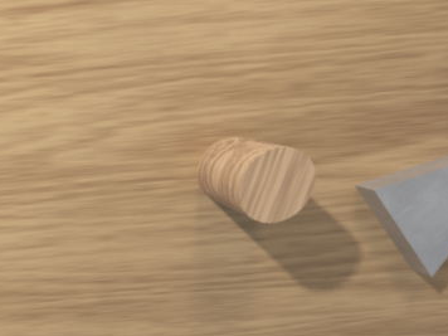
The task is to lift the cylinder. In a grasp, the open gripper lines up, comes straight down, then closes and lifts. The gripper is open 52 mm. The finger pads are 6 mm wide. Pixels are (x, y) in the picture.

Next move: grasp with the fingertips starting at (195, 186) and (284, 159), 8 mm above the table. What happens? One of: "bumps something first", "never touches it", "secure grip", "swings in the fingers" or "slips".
secure grip
